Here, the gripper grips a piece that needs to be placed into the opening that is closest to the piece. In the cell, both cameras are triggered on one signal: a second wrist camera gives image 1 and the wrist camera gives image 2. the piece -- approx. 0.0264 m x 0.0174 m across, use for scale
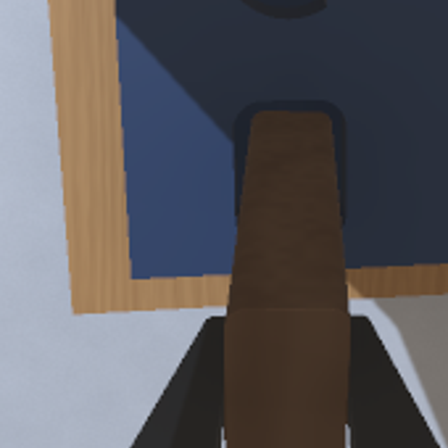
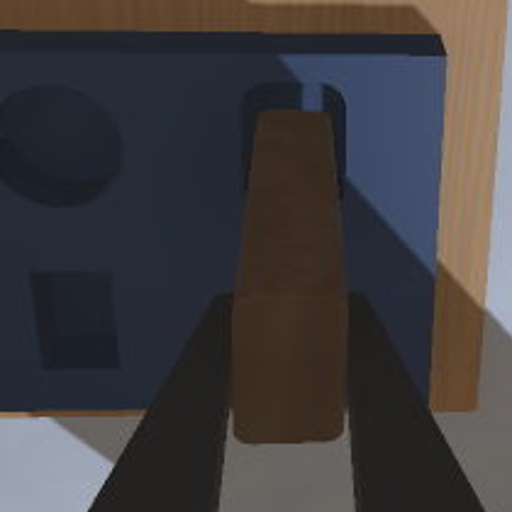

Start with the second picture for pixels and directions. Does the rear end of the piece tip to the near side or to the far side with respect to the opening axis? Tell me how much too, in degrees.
3° to the near side
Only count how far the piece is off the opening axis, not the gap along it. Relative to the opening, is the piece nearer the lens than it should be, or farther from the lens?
Farther
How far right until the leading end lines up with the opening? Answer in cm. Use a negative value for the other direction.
-0.03
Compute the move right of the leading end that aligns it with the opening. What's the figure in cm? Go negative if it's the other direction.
-0.03
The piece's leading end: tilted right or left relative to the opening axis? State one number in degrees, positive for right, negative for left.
-2
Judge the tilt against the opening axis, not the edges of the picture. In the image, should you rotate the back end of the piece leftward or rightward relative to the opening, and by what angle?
Leftward, 2°
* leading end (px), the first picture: (290, 167)
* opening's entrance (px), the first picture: (290, 173)
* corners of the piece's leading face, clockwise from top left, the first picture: (251, 110), (332, 111), (328, 221), (251, 221)
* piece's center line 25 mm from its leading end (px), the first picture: (290, 217)
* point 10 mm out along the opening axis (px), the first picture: (292, 190)
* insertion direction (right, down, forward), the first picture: [-0.14, -0.26, 0.96]
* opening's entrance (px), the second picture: (293, 148)
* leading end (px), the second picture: (293, 161)
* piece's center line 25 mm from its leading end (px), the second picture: (292, 209)
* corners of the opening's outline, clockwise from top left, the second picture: (238, 81), (346, 82), (345, 210), (243, 210)
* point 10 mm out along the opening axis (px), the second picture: (291, 167)
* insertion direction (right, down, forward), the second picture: [-0.05, -0.35, 0.93]
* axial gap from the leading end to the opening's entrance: 0.25 cm
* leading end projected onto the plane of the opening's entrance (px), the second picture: (294, 157)
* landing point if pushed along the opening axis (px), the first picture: (290, 163)
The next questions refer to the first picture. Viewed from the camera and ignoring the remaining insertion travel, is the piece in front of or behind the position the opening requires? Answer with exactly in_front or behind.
in_front
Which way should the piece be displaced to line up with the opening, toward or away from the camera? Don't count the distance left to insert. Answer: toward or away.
away
